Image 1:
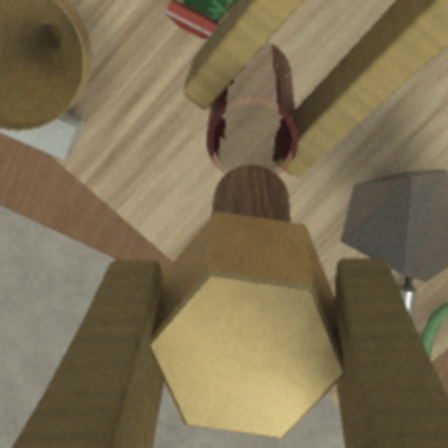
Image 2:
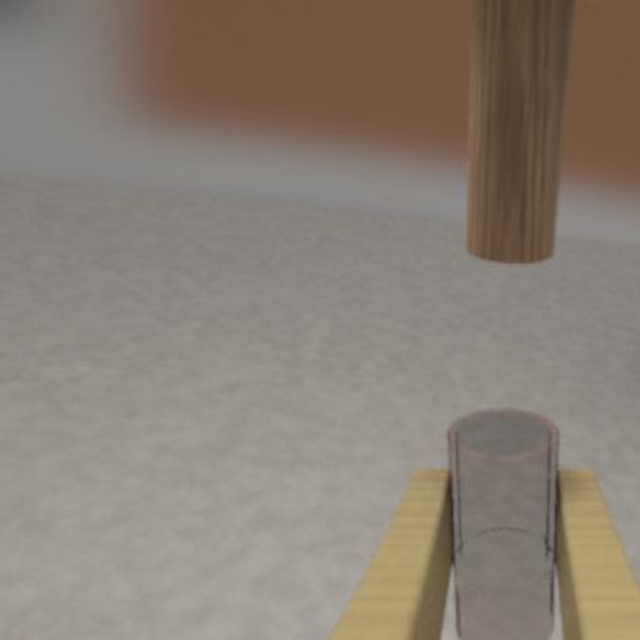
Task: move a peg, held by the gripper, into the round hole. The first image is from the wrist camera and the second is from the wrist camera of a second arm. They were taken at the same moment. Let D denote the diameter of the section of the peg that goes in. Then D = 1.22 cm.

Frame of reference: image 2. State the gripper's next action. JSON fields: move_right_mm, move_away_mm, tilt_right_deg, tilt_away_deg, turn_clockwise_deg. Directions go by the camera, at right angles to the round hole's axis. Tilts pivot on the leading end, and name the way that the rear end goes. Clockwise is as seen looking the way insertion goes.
{"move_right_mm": -1.1, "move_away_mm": 1.3, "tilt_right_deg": -4, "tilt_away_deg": 4, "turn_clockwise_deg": 0}
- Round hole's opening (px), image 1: (252, 140)
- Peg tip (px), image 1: (251, 200)
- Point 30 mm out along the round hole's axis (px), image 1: (251, 212)
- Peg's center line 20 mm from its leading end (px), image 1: (250, 251)
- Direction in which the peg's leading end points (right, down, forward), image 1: [0.01, -0.31, 0.95]
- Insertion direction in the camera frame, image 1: [0.00, -0.40, 0.92]
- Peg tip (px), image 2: (509, 250)
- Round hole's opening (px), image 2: (503, 432)
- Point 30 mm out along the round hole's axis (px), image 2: (501, 243)
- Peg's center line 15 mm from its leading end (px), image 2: (516, 137)
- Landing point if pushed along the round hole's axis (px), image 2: (510, 436)
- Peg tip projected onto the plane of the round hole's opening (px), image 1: (251, 132)
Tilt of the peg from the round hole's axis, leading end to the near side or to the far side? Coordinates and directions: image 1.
Far side
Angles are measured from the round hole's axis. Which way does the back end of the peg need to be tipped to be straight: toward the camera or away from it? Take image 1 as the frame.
The back end needs to be tipped away from the camera.
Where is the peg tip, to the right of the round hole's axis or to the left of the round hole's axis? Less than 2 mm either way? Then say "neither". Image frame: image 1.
neither
